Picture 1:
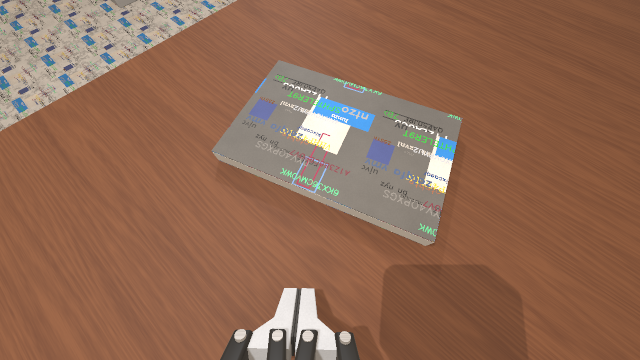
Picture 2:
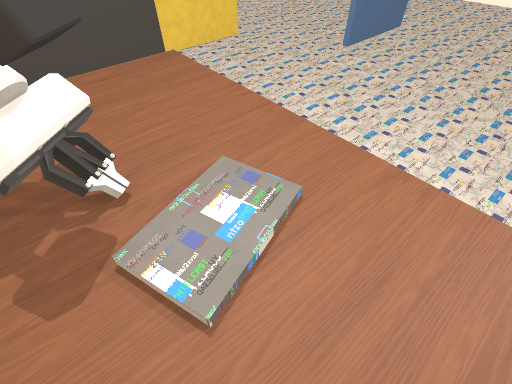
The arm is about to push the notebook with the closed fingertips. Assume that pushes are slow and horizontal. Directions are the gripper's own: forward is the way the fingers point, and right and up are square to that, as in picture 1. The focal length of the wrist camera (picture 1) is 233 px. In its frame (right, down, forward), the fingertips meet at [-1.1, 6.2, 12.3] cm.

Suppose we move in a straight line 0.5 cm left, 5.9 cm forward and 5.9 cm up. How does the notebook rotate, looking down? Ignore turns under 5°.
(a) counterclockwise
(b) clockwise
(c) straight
b
